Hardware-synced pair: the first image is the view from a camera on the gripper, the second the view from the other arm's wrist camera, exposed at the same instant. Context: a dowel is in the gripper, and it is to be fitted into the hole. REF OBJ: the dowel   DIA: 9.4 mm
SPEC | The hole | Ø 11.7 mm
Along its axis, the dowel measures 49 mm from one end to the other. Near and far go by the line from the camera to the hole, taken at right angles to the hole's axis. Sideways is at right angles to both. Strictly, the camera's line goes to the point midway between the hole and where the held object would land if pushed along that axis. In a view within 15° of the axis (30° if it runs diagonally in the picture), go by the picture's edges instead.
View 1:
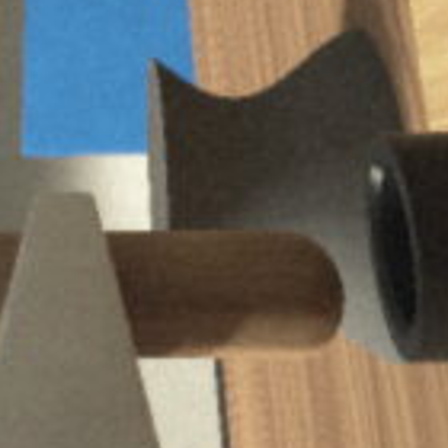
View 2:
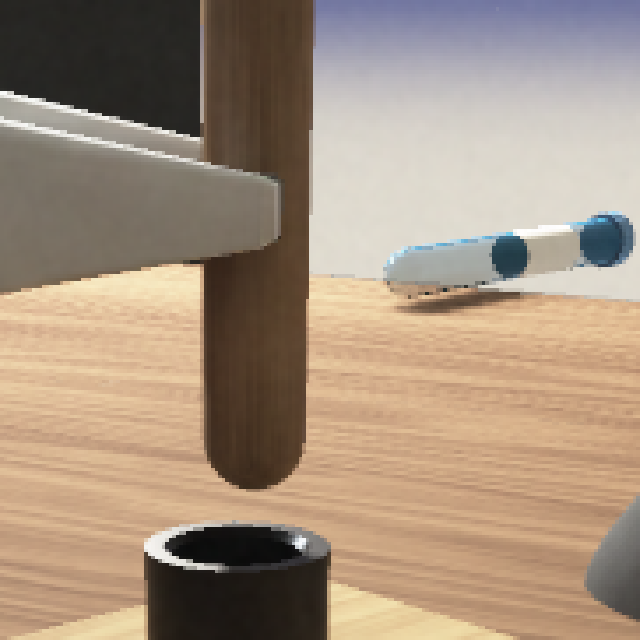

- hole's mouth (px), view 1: (391, 242)
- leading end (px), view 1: (342, 292)
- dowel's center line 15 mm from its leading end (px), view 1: (173, 293)
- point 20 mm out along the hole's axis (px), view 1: (159, 244)
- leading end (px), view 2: (253, 488)
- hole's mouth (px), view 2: (237, 545)
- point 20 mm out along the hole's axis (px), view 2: (235, 313)
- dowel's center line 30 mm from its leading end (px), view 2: (256, 135)
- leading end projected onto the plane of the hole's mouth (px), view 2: (253, 526)
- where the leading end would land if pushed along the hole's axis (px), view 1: (381, 291)

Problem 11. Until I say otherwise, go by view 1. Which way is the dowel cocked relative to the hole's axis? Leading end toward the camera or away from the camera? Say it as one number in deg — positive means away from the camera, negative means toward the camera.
-1

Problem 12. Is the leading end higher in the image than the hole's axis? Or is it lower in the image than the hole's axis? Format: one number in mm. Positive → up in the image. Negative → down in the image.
-4

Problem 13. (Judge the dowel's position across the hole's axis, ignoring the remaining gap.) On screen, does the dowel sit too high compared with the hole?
No

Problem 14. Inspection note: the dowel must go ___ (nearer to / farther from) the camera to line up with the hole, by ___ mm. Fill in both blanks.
Nearer to, 6 mm

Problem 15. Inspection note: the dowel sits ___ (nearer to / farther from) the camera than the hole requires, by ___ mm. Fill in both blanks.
Farther from, 6 mm
